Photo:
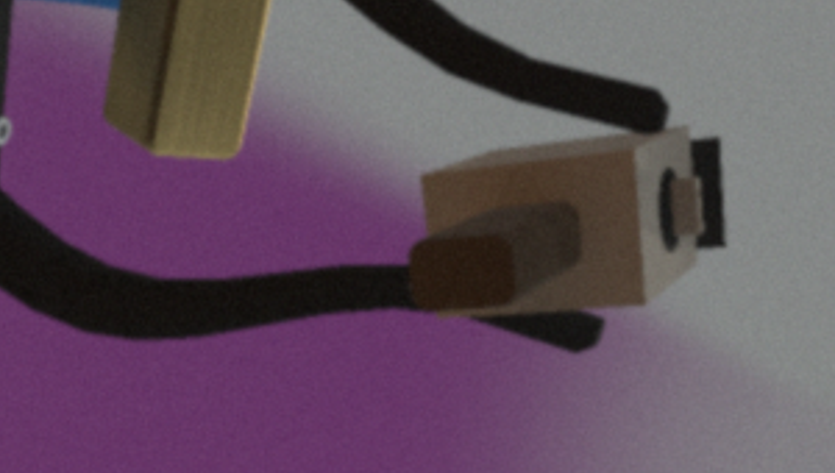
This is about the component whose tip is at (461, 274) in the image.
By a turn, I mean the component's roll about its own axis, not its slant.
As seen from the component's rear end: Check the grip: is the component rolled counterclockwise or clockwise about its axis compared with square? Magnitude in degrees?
Clockwise, 21.2°
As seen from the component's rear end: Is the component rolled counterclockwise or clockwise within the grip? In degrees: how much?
Clockwise, 21.2°
